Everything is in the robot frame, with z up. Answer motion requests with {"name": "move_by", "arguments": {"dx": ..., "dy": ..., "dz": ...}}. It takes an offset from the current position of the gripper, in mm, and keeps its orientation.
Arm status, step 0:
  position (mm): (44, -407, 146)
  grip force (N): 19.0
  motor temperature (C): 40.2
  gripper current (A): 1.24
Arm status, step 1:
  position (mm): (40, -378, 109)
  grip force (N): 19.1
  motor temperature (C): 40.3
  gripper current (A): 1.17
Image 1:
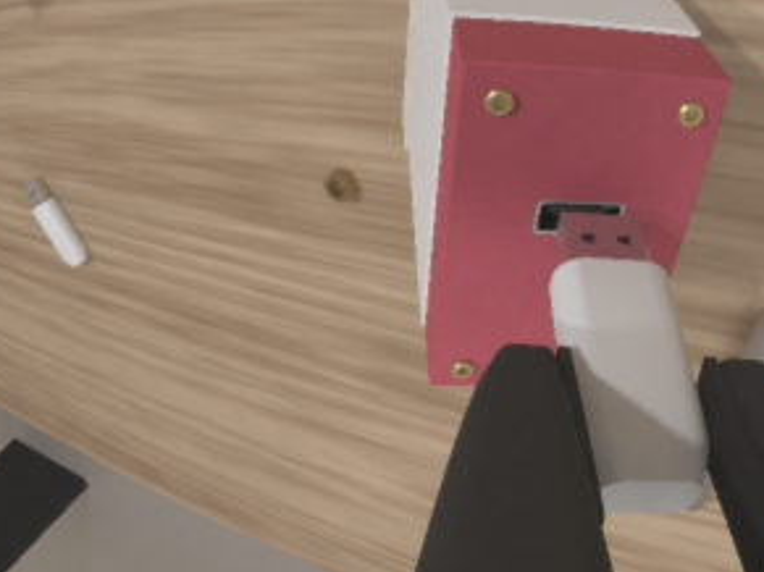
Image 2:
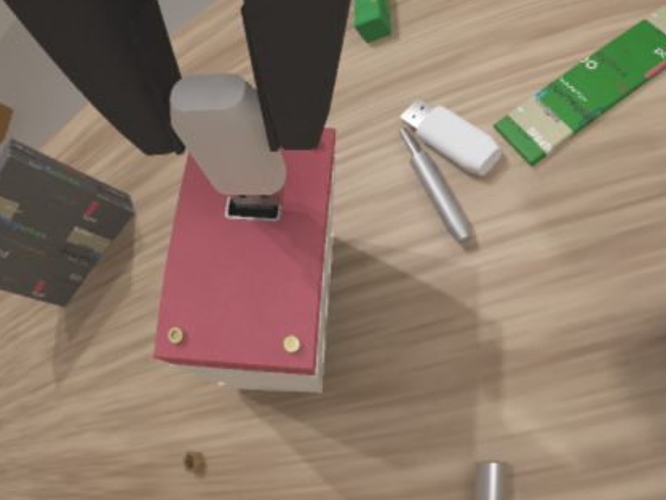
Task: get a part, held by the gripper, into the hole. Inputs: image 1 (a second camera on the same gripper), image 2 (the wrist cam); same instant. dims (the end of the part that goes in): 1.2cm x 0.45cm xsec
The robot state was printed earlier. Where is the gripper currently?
(40, -378, 109)
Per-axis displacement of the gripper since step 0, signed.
(-4, 29, -37)
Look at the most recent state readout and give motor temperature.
40.3 C
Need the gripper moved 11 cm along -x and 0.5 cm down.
{"name": "move_by", "arguments": {"dx": -110, "dy": 0, "dz": -5}}
